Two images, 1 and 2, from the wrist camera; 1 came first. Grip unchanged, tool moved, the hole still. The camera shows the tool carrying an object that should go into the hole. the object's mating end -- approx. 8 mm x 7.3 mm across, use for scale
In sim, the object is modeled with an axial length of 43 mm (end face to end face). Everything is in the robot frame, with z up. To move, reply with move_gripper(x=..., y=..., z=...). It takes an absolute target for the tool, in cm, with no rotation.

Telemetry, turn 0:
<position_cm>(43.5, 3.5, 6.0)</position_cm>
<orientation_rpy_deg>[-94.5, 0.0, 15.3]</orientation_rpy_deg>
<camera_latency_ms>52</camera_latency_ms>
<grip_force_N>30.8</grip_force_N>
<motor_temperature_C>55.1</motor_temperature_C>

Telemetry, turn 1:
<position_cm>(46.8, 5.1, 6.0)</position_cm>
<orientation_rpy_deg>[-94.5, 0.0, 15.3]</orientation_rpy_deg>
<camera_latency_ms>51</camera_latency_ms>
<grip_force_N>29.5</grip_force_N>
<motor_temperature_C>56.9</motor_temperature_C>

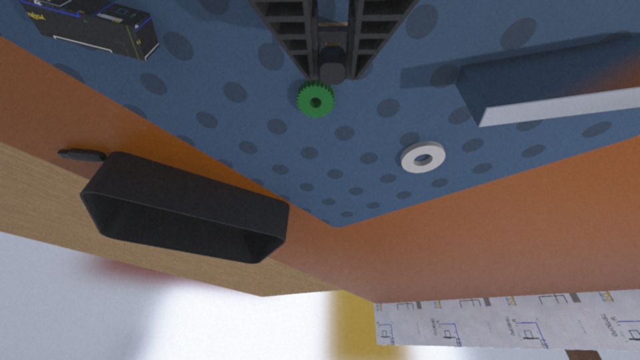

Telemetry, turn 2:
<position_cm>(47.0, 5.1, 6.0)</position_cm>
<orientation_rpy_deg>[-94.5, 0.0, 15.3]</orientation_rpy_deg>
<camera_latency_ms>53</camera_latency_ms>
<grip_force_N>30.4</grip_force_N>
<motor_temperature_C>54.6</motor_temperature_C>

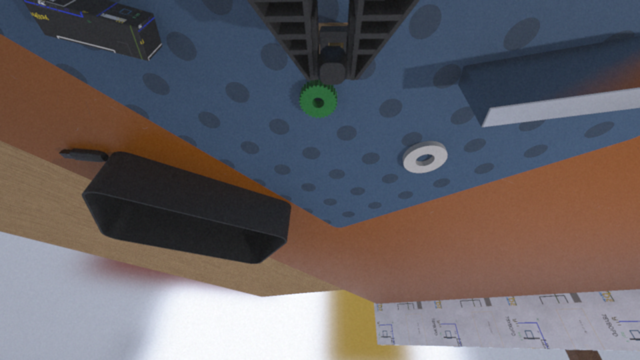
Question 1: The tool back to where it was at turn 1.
move_gripper(x=46.8, y=5.1, z=6.0)
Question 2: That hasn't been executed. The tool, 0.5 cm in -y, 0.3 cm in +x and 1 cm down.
move_gripper(x=47.3, y=4.6, z=5.0)
